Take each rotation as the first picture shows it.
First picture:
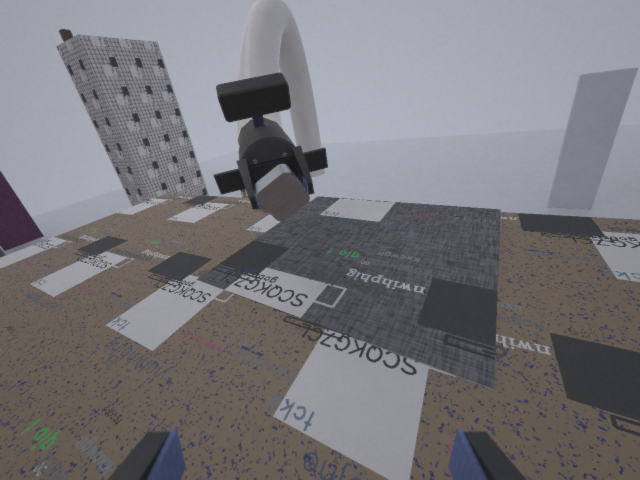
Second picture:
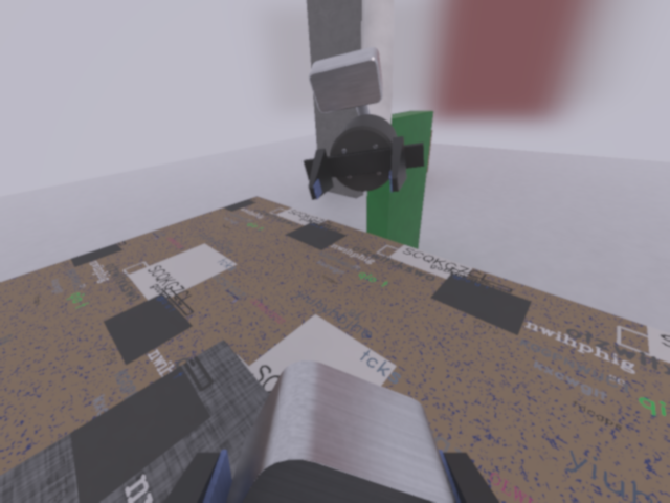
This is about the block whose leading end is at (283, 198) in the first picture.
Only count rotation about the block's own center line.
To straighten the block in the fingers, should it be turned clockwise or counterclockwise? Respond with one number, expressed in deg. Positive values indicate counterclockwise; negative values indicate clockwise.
-26.0
